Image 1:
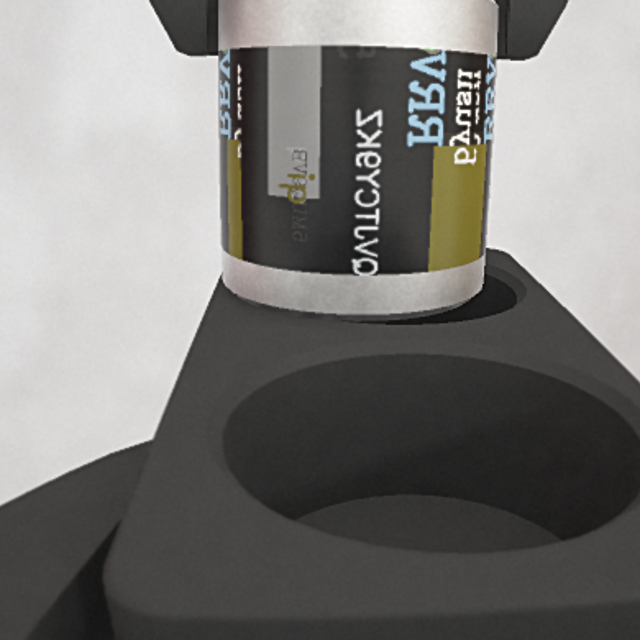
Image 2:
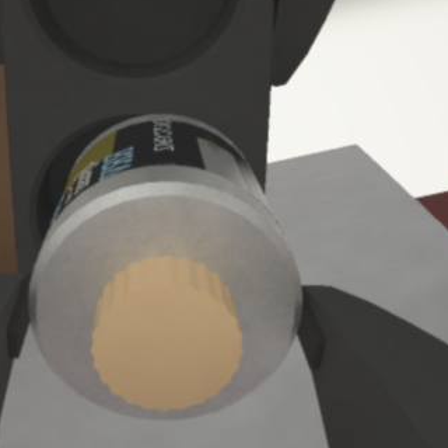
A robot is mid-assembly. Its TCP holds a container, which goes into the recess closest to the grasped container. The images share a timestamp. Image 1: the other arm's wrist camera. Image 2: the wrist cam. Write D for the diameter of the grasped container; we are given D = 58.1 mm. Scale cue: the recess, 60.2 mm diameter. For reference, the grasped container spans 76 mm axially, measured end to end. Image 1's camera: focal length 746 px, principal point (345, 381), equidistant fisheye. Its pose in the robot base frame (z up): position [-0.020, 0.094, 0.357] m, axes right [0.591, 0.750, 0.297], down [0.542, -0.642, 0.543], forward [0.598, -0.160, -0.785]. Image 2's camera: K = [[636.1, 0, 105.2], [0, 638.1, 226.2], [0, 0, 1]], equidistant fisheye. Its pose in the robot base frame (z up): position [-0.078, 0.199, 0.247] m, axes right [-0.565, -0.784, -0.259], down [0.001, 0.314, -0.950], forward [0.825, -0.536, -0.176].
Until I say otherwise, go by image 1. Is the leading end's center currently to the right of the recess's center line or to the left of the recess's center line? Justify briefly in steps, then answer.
Leading end at (352, 282), recess at (387, 279)
Gap along the axis ≈ 0.3 mm
Pushed straight in, it lands at (352, 283)
Its miss has a component of 34.3 px left
Scale that way ≈ 4.4 px/mm
Offset = 34.3 / 4.4 = 7.8 mm
Final answer: left

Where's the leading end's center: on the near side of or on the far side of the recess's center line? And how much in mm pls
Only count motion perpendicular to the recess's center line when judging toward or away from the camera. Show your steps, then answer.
Image 1: leading end at (352, 282), recess at (387, 279)
Image 2: leading end at (161, 208), recess at (134, 219)
Let g be the gap along the axis, d the offset away from image 1's camera, and s the offset to the right in image 1
s ≈ -7.8 mm
In image 1 it looks -0.9 mm out along the axis: 0.96 g + 0.26 d + 0.01 s = -0.9
In image 2 it looks -3.6 mm out along the axis: 0.37 g + 0.93 d - 0.03 s = -3.6
Solving: g = 0.3 mm, d = -4.2 mm
Final answer: 4.2 mm to the near side

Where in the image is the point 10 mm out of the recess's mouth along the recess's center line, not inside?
(388, 237)

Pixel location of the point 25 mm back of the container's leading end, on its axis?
(355, 172)

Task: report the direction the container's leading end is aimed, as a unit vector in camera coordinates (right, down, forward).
[-0.02, 0.92, 0.40]

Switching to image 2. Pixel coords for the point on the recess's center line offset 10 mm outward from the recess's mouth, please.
(133, 232)

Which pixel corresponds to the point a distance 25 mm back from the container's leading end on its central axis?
(163, 242)

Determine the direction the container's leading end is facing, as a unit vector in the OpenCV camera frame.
[0.07, -0.38, 0.92]

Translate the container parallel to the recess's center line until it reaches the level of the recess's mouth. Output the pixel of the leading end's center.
(161, 208)
